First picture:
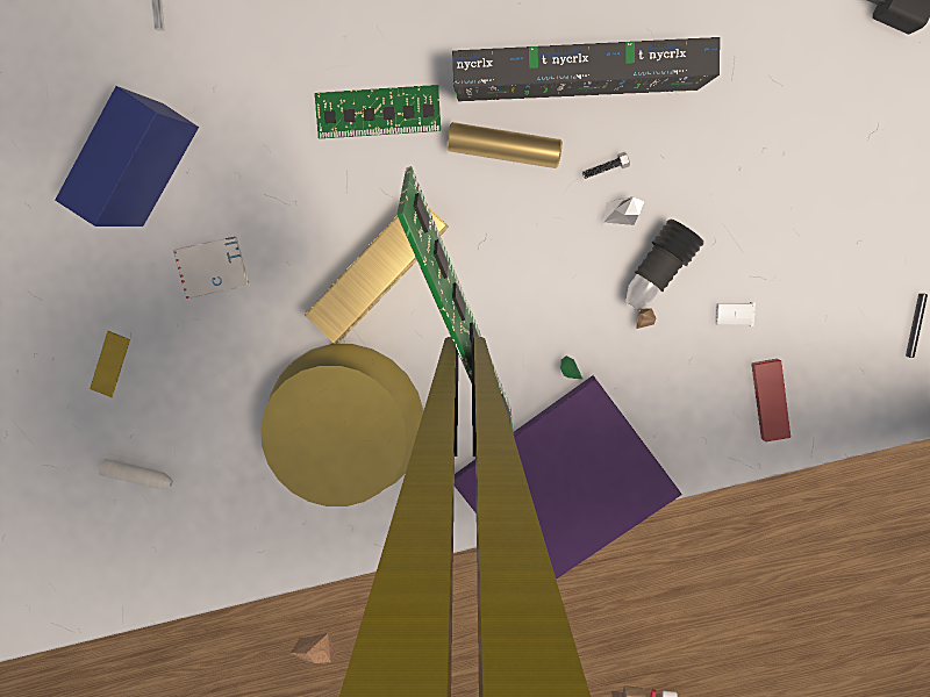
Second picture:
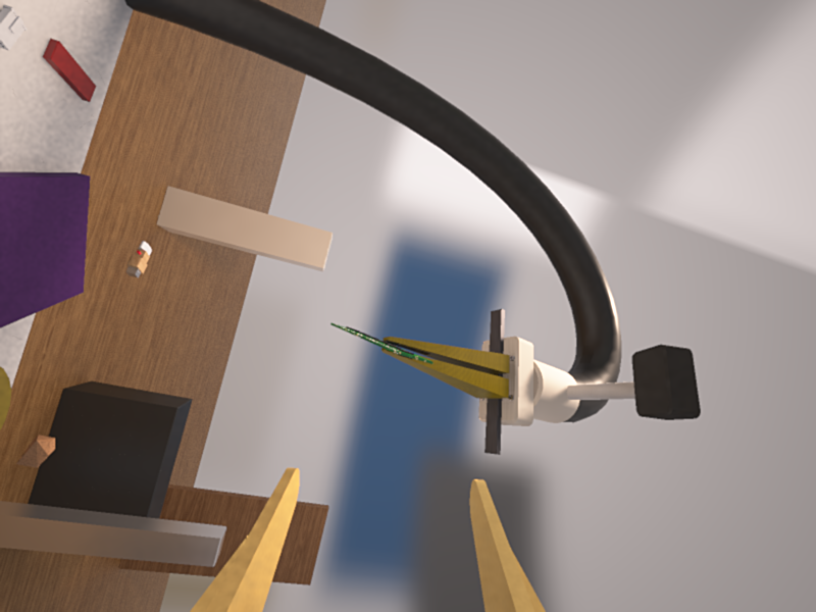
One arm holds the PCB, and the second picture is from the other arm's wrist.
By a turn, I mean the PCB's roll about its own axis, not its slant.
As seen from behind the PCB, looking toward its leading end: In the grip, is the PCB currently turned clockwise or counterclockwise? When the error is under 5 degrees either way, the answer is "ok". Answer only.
counterclockwise

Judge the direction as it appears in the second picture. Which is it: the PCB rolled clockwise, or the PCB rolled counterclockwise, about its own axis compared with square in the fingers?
clockwise

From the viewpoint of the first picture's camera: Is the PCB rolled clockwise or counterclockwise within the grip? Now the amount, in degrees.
19.7 degrees counterclockwise

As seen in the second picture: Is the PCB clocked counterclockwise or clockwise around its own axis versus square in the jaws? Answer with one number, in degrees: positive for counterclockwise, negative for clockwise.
-19.7
